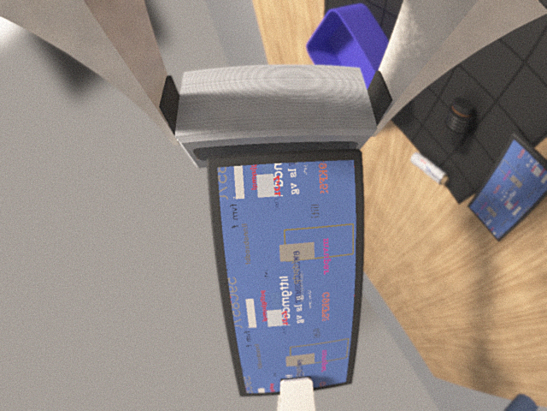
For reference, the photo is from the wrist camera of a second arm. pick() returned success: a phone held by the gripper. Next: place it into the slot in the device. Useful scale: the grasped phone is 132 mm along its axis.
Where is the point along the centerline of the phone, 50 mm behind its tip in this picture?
(291, 265)
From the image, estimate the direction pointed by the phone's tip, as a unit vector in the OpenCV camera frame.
[-0.06, -0.99, -0.09]
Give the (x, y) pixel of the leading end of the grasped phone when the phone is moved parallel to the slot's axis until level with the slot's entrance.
(285, 148)
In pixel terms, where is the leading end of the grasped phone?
(285, 151)
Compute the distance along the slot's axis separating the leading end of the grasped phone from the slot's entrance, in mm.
1.5 mm
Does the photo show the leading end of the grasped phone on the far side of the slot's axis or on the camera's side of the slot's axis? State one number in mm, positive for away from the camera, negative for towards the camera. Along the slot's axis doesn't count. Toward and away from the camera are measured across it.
-1.4
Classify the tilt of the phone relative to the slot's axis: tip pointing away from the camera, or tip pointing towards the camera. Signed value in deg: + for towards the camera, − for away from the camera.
18.4
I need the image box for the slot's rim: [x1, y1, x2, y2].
[194, 141, 356, 160]
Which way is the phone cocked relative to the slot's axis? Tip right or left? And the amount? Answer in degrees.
Right, 1.1 degrees
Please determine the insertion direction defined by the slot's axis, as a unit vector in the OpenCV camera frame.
[-0.06, -0.97, 0.23]
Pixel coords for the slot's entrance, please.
(276, 150)
